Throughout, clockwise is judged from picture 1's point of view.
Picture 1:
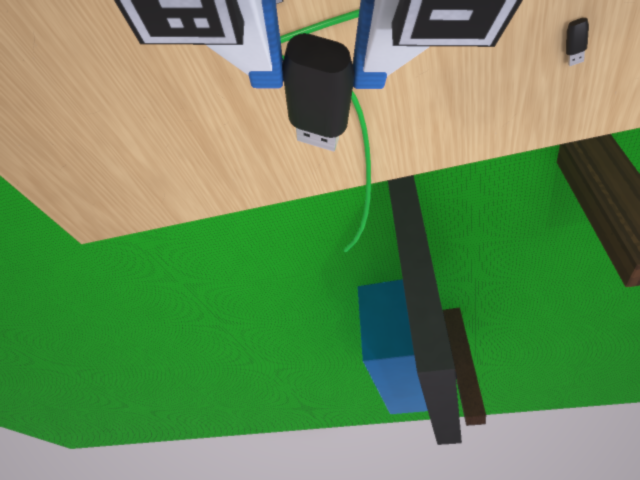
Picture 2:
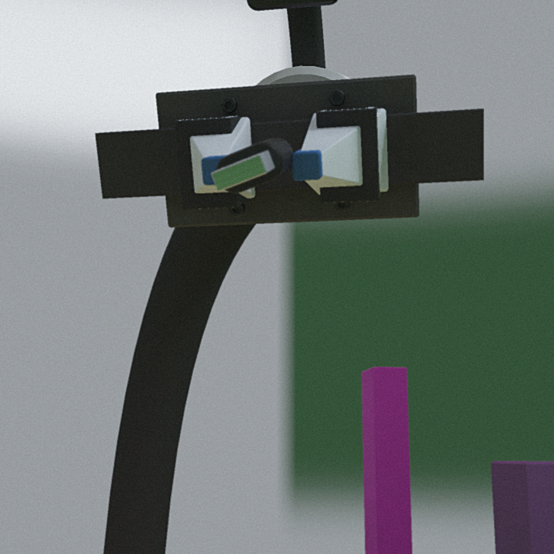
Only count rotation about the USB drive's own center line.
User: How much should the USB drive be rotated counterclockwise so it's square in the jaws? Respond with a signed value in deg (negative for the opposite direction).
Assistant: 18
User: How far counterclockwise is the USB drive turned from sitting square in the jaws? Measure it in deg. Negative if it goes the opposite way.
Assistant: -18
